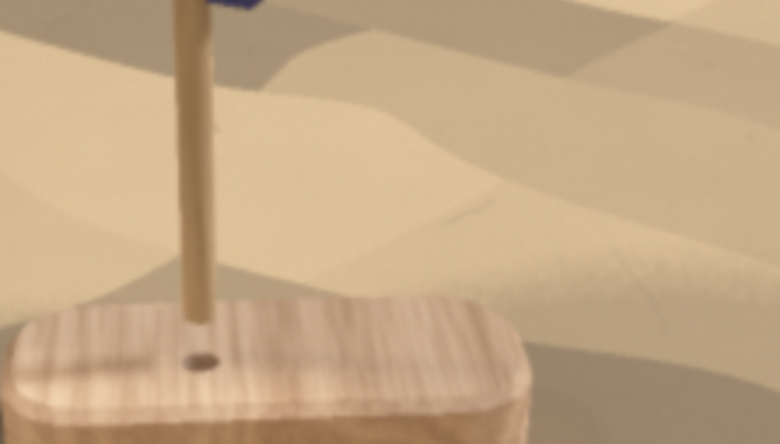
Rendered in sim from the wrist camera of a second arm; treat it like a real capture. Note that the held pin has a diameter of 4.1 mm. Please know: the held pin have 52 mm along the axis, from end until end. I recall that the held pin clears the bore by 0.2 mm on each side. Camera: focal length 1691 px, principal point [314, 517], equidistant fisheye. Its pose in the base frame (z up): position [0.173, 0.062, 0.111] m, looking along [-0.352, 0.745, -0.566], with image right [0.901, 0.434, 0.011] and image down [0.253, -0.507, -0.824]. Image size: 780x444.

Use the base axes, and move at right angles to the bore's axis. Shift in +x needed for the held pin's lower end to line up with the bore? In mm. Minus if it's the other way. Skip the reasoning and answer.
0.1

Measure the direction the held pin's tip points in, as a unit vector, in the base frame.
[-0.02, 0.05, -1.00]

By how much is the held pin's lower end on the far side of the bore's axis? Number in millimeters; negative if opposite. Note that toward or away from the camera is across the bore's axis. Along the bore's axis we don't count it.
0.6

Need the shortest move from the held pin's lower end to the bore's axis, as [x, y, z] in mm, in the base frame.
[0.1, -0.6, 0.0]

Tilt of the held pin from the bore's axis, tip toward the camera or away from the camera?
Away

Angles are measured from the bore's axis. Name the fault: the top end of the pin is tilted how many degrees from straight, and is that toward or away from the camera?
3 degrees toward the camera

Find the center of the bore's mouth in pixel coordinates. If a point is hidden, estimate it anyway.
[199, 361]

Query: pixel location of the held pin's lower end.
[200, 315]

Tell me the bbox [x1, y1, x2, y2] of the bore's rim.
[180, 352, 218, 371]

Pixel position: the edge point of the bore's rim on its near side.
[199, 371]

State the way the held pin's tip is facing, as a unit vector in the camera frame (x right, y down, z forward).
[-0.01, 0.79, 0.61]

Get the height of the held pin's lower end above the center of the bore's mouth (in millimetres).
5.8

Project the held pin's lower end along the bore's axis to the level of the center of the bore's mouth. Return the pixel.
[201, 359]

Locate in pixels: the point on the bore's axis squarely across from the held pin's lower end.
[198, 318]
